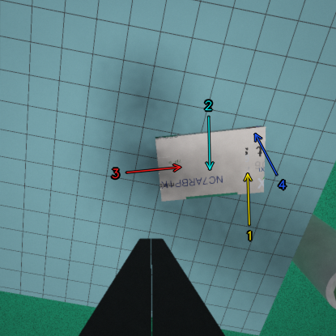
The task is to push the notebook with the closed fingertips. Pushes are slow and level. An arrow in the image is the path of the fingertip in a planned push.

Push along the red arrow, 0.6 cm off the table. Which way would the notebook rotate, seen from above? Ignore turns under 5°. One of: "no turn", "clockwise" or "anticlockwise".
no turn
